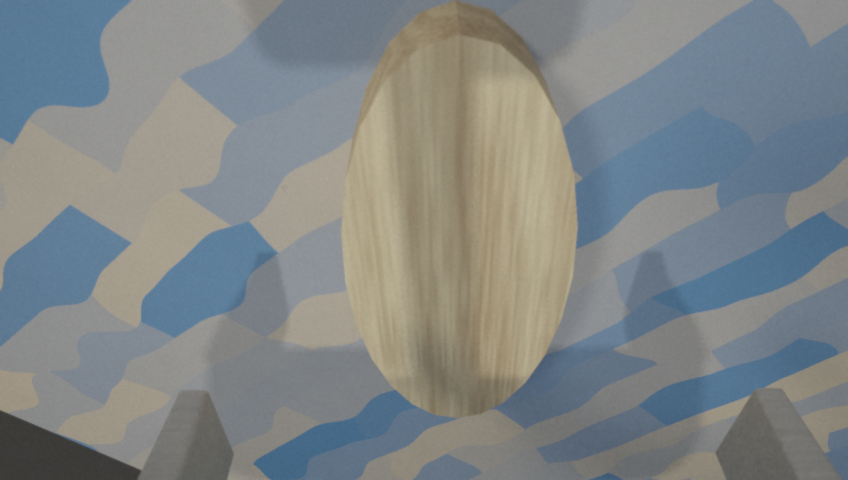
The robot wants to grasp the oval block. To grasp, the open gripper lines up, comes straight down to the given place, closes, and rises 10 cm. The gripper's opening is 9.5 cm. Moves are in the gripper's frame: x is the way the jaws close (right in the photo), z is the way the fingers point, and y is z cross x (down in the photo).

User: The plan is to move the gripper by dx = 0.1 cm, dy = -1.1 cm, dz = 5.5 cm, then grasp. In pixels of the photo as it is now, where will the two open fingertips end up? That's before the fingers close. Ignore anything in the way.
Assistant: (274, 198) and (663, 196)

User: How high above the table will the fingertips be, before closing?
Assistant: 1.1 cm

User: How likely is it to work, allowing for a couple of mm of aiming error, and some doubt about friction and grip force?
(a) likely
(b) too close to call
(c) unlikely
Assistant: a

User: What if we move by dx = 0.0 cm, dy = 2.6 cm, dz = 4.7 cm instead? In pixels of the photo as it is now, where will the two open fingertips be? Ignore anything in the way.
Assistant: (287, 325) and (631, 324)

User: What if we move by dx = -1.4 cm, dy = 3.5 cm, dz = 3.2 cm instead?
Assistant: (231, 390) and (587, 389)
